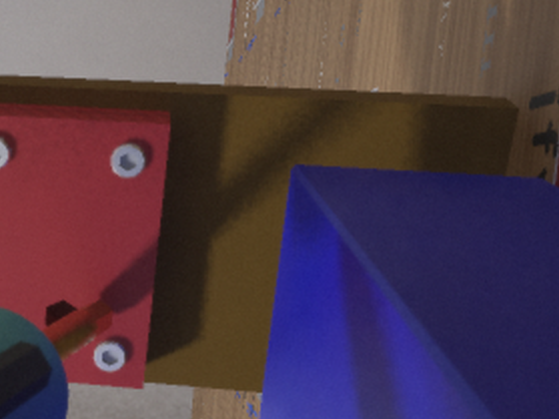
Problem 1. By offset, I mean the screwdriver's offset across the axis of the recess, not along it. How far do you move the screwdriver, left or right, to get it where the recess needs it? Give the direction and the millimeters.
5.5 mm left

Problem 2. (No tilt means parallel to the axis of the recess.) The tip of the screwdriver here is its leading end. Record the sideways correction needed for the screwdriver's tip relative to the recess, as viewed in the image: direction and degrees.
Left, 14°

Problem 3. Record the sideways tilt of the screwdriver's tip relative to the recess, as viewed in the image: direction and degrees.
Right, 14°

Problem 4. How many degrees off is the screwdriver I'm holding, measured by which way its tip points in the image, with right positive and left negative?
14°

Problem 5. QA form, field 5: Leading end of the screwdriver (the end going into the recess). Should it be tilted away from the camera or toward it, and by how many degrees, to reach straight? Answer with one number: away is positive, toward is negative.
-8°

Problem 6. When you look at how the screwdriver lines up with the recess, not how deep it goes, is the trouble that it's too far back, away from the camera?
No

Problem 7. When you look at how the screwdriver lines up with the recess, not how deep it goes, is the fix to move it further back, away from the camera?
Yes
